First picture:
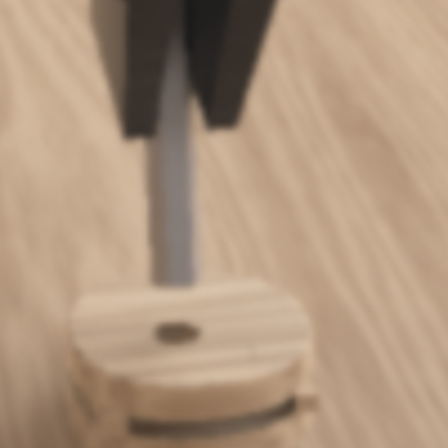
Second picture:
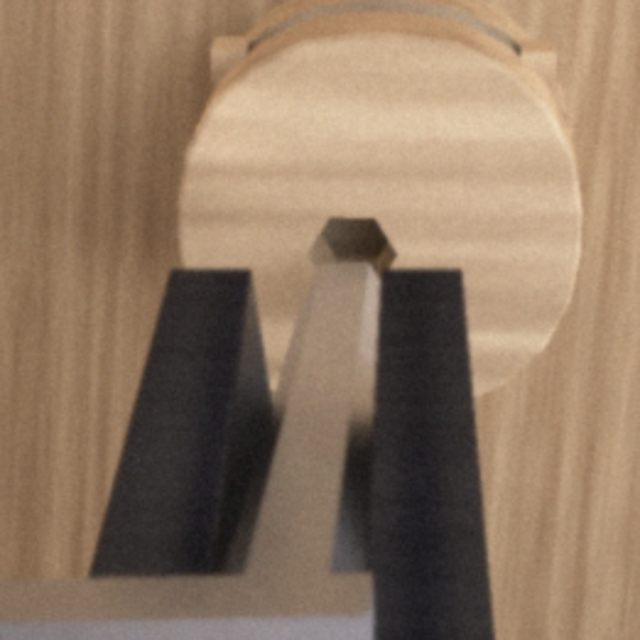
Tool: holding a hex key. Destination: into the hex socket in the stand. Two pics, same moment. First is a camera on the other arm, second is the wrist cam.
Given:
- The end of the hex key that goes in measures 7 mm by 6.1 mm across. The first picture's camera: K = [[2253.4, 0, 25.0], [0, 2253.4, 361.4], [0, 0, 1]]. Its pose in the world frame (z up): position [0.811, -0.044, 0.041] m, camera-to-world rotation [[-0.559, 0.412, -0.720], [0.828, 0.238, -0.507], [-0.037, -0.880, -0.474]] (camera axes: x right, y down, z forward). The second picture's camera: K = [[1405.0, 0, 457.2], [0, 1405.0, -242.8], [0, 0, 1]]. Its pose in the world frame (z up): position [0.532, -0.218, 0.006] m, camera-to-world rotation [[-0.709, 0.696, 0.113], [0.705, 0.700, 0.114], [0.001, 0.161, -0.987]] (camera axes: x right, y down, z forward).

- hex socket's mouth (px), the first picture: [175, 333]
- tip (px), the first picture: [176, 285]
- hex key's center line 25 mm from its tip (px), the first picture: [168, 98]
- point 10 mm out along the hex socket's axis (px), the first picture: [175, 266]
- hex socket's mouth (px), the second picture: [352, 254]
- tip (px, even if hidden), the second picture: [346, 302]
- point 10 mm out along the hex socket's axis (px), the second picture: [342, 322]
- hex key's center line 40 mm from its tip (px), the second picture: [306, 535]
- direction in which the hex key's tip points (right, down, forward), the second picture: [-0.03, 0.10, 0.99]
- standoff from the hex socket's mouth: 7 mm
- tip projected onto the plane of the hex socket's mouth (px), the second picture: [353, 254]
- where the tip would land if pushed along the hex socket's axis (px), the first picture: [176, 333]
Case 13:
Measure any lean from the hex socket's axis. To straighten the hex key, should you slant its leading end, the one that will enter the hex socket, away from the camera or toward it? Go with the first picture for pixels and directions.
away
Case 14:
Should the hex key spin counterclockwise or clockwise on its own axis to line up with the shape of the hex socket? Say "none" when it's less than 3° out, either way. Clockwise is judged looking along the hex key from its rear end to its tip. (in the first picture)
none
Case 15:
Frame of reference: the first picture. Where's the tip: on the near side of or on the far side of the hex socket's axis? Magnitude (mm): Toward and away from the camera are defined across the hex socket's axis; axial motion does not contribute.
0 mm
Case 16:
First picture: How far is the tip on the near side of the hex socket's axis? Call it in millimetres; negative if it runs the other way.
0
